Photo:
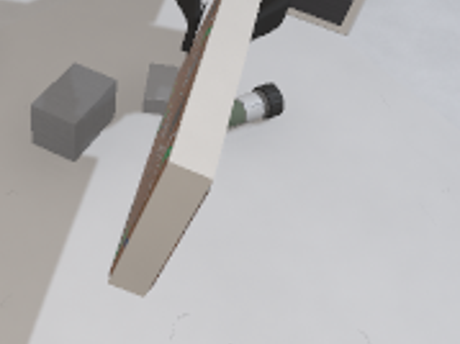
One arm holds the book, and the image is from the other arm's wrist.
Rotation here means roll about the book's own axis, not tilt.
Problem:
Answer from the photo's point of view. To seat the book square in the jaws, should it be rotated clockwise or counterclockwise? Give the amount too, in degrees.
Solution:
Counterclockwise, 5.6 degrees
